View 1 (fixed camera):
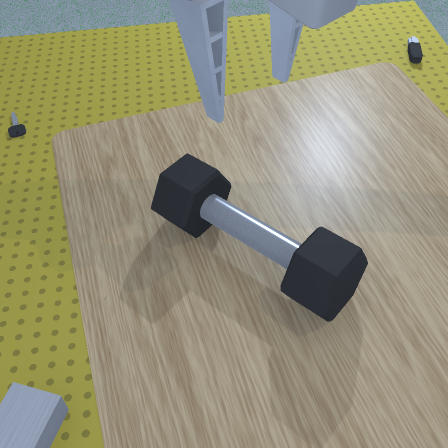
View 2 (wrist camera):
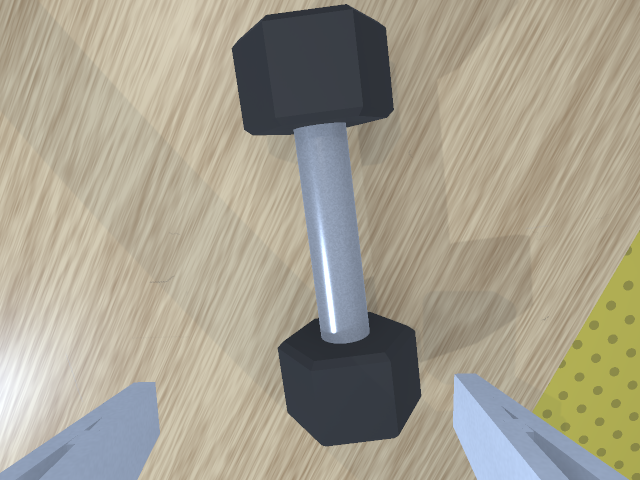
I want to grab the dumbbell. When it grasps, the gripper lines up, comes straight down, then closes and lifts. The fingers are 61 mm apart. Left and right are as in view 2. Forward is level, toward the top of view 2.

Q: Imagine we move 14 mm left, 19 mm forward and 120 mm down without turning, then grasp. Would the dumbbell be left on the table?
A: Yes.

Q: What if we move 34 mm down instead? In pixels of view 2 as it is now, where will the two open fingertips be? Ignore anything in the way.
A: [200, 342] and [416, 336]

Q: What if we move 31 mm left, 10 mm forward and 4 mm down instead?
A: [11, 355] and [302, 347]

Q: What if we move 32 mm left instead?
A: [1, 408] and [298, 400]
